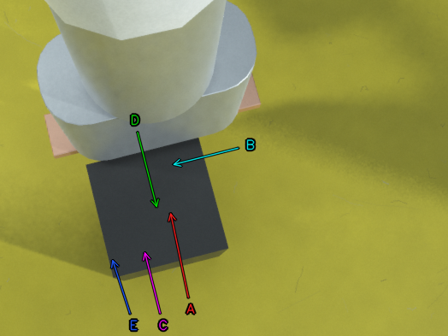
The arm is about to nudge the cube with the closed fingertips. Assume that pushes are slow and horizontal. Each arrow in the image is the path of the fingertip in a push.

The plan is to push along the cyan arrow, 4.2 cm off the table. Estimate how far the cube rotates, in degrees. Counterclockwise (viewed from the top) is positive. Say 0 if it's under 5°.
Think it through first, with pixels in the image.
The push goes from (238, 148) to (173, 164).
In the image, it goes mostly left.
The center of mass is at (158, 214).
The push's line passes above the center of mass.
Pushing left, above the center of mass, turns it counterclockwise.
Answer: 18
